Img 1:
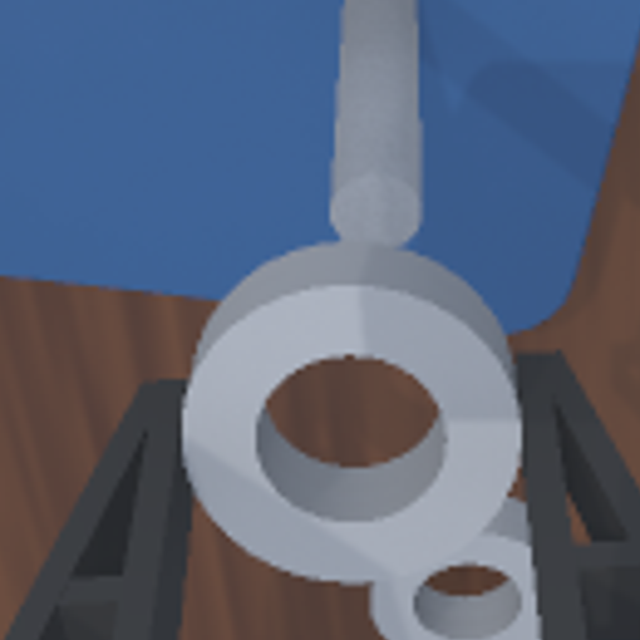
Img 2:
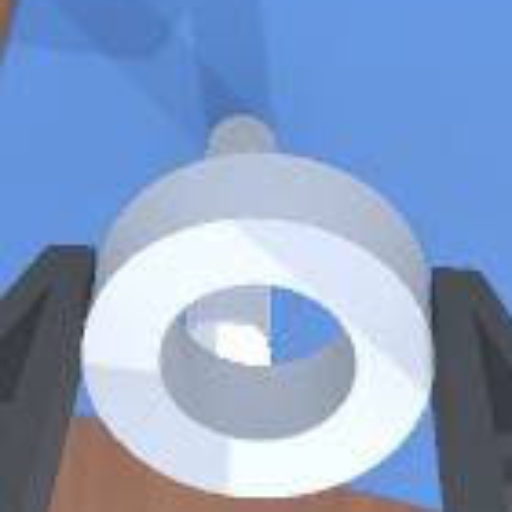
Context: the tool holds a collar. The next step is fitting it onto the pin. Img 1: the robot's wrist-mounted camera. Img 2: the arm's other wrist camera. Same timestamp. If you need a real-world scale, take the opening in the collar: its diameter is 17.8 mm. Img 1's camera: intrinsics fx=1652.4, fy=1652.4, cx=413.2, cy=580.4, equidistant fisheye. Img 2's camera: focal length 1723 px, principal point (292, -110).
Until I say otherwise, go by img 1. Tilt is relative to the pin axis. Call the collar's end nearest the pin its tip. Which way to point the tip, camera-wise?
Toward the camera.

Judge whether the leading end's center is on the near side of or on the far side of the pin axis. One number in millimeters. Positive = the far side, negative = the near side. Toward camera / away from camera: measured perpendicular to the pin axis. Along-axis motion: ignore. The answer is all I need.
13.6

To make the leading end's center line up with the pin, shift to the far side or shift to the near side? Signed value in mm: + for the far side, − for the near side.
-13.6
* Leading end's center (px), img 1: (353, 389)
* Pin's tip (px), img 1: (376, 213)
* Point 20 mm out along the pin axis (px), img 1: (373, 332)
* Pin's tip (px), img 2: (225, 356)
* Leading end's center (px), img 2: (262, 290)
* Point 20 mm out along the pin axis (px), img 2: (217, 467)
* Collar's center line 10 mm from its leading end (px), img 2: (257, 361)
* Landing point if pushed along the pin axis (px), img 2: (264, 239)
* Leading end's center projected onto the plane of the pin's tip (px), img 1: (355, 325)
